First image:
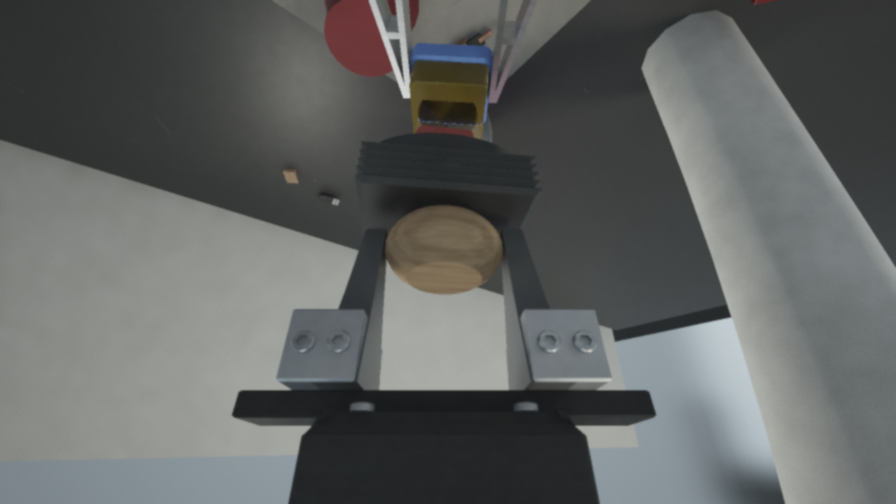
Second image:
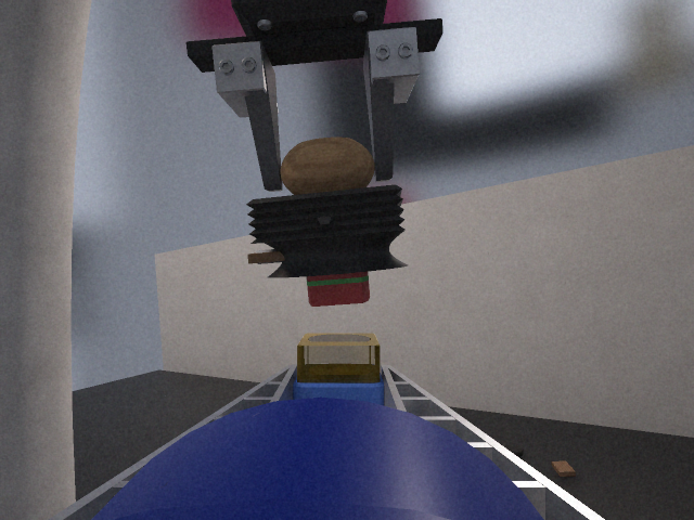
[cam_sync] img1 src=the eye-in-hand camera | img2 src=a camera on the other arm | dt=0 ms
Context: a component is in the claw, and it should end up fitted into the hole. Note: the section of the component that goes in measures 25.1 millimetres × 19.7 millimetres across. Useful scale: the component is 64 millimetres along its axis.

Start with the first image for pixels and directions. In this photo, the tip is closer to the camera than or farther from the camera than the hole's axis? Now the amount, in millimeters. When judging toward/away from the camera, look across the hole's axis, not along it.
Farther, 0.1 mm

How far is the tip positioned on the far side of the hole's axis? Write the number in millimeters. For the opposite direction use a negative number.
0.1

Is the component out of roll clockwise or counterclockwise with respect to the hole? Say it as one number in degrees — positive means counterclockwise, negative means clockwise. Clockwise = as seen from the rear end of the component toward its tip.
-6

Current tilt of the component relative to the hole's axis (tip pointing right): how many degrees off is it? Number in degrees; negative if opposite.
-5

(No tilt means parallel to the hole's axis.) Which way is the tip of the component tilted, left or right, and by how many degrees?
Left, 5 degrees

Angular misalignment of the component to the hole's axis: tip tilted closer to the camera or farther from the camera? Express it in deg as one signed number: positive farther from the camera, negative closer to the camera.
5

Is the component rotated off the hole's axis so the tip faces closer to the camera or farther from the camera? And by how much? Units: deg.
Farther, 5°

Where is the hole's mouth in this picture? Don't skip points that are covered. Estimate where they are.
[447, 116]

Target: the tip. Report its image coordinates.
[444, 141]

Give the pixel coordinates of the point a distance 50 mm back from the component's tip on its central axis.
[444, 242]

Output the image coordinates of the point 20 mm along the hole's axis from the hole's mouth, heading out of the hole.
[443, 150]

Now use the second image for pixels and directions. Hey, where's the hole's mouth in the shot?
[339, 338]

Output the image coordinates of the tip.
[339, 302]

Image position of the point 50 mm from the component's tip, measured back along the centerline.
[328, 179]

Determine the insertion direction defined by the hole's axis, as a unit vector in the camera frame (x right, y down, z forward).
[0.00, 1.00, -0.03]

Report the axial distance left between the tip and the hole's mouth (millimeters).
14.8 mm

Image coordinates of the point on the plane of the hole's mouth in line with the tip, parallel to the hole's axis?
[339, 338]

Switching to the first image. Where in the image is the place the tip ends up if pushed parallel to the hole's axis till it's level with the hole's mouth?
[447, 116]
